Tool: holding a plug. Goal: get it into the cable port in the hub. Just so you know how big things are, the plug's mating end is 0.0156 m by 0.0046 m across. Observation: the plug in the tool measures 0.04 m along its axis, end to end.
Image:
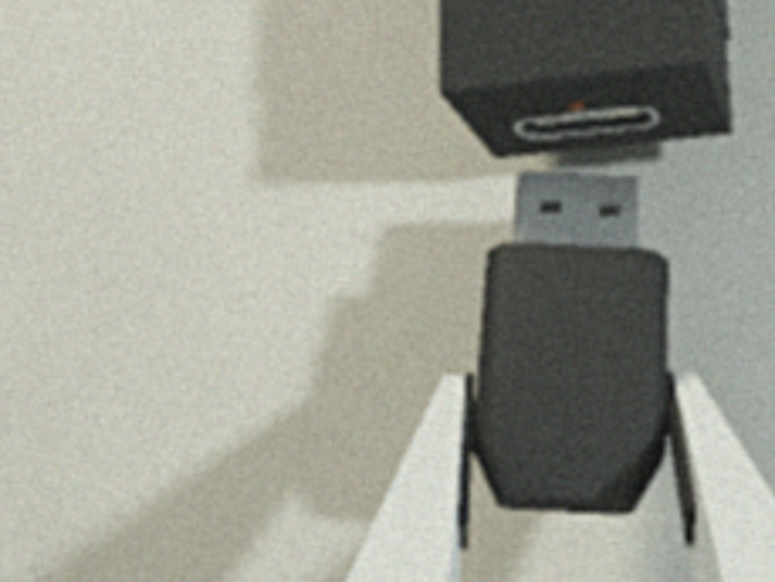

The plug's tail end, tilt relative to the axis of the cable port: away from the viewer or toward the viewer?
toward

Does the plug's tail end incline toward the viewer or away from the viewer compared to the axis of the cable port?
toward

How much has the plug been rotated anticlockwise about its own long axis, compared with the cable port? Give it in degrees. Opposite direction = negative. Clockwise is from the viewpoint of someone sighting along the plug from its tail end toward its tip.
-15

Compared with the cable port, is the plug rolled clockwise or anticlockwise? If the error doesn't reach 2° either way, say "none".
clockwise
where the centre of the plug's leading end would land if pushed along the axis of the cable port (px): (579, 127)

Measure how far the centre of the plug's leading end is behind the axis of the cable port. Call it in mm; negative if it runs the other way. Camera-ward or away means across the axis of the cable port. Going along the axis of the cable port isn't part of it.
1

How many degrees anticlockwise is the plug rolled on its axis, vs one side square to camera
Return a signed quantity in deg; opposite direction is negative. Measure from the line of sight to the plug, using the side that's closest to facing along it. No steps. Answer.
-1
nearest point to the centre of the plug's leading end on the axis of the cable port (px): (587, 178)
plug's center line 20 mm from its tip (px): (574, 335)
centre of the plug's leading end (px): (580, 182)
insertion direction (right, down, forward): [-0.01, -0.96, 0.29]

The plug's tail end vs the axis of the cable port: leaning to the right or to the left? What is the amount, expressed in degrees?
3° left

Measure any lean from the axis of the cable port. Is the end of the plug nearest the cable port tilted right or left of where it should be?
right
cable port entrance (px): (586, 123)
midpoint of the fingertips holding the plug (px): (568, 387)
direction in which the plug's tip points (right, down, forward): [0.06, -0.89, 0.45]
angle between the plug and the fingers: 35°
